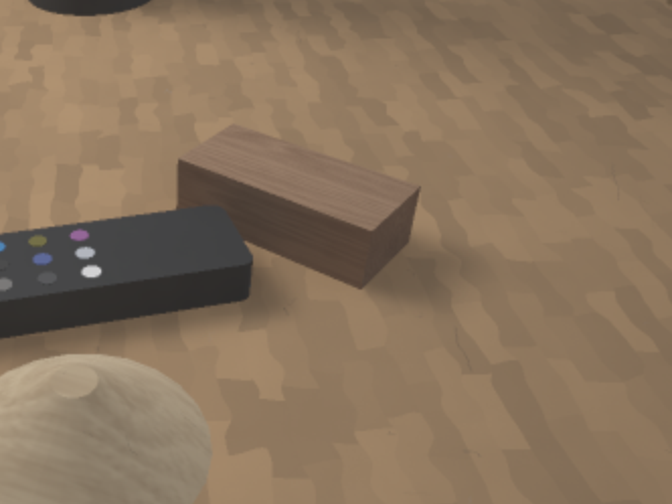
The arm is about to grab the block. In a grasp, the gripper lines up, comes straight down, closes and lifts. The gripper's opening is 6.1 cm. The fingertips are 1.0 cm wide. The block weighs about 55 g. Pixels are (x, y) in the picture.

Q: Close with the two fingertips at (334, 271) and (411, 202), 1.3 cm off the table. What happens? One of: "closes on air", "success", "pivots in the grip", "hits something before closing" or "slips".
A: success
